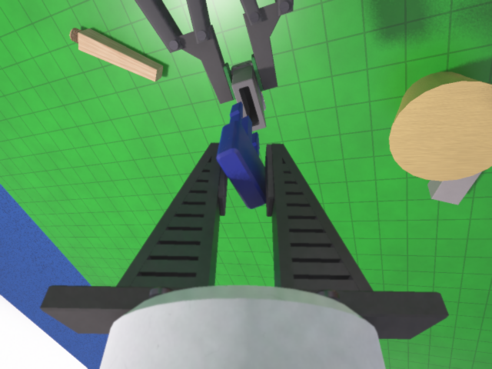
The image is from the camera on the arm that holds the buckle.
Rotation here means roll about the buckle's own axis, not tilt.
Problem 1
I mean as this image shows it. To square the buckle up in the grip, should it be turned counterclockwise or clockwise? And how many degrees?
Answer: Clockwise, 27.5 degrees

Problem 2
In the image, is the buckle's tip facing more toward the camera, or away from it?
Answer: Away

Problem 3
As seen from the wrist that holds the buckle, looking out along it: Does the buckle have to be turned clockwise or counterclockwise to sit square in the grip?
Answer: Clockwise

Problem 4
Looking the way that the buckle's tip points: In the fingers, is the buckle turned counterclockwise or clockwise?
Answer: Counterclockwise

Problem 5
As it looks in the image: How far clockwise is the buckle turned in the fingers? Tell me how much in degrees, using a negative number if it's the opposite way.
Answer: -27.5
